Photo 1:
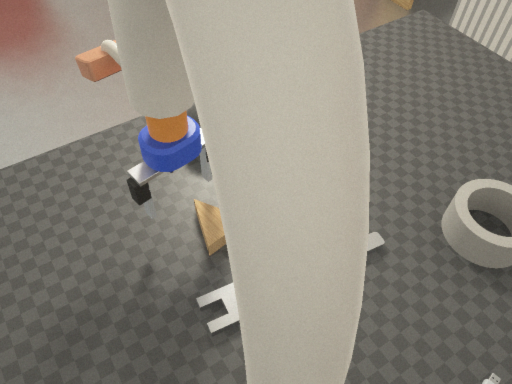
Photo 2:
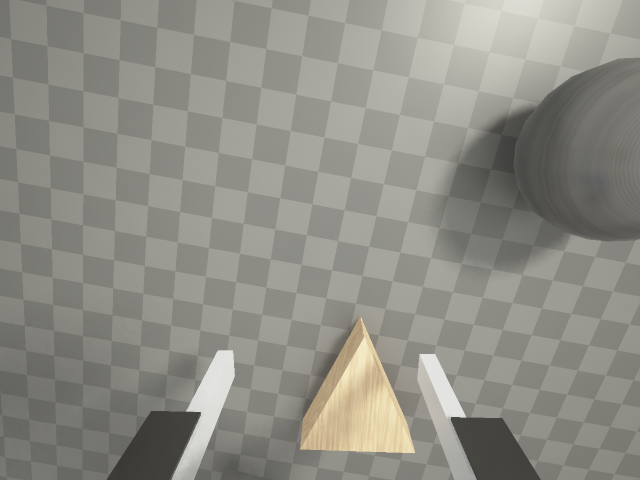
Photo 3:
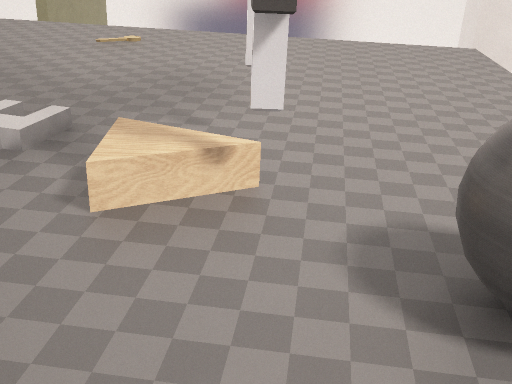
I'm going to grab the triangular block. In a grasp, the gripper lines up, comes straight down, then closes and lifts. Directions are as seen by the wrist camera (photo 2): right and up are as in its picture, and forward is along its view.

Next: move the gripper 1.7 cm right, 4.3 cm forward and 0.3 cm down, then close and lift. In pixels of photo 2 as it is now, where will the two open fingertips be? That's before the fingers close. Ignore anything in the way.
(283, 341) and (427, 343)

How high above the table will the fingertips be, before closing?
0.3 cm

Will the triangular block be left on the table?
No.

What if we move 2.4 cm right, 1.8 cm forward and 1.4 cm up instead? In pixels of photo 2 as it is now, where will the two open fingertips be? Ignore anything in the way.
(292, 321) and (457, 323)

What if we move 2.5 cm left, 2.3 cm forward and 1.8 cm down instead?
(196, 381) and (355, 384)

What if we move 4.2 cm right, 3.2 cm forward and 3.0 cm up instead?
(327, 284) and (479, 286)

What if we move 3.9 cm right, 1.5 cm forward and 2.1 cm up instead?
(323, 307) and (491, 309)

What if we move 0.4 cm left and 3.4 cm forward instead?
(241, 339) and (391, 342)

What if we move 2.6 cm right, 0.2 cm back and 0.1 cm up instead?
(294, 361) and (479, 364)

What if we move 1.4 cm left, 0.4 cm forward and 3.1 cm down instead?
(205, 426) and (383, 430)
